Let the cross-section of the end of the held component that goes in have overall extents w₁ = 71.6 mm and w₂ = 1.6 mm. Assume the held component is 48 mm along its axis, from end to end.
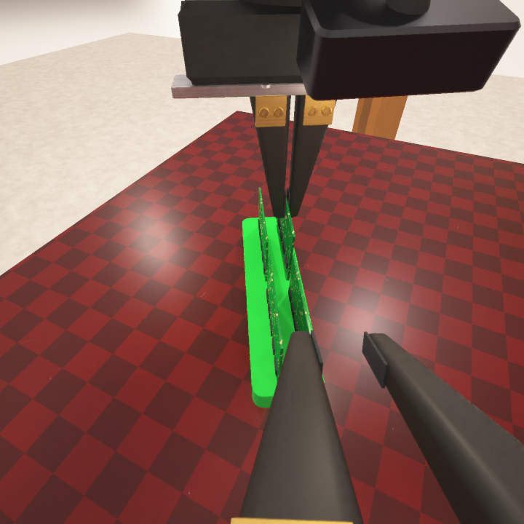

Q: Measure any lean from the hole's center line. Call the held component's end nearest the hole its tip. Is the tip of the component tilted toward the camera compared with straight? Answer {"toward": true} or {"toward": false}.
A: {"toward": false}

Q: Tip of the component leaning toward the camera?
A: No

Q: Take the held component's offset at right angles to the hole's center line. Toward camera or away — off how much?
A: 9 mm toward the camera.

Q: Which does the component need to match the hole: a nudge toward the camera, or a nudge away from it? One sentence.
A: It needs a nudge away from the camera.

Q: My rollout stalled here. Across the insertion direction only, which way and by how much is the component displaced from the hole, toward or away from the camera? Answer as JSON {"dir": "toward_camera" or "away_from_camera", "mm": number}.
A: {"dir": "toward_camera", "mm": 9}
